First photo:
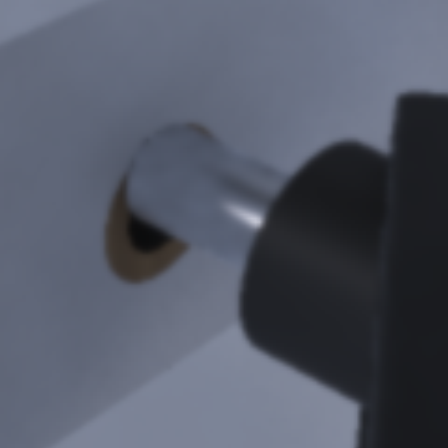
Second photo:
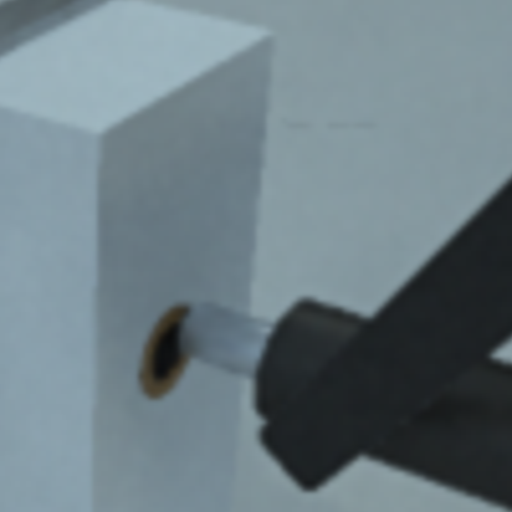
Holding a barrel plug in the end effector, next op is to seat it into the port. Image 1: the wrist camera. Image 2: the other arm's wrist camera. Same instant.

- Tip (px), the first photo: [151, 165]
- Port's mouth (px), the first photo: [163, 203]
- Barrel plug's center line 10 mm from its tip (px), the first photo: [297, 239]
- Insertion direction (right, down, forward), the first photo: [-0.82, -0.35, 0.46]
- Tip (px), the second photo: [188, 326]
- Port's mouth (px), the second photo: [167, 352]
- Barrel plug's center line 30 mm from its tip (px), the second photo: [477, 425]
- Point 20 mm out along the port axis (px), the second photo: [353, 418]
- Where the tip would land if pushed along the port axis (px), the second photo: [187, 325]
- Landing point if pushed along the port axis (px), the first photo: [148, 164]
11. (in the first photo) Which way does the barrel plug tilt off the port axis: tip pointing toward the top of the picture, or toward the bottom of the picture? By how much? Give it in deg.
0°
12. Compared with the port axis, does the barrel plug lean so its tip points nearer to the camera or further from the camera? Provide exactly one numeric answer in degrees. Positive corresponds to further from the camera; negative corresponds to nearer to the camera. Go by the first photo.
0
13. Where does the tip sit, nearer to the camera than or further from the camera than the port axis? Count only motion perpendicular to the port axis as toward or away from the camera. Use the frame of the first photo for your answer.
Nearer
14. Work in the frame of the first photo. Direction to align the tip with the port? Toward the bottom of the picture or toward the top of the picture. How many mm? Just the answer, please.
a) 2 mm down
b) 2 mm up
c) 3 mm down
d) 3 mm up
a
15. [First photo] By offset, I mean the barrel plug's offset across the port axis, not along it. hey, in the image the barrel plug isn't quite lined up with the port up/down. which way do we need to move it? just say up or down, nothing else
down
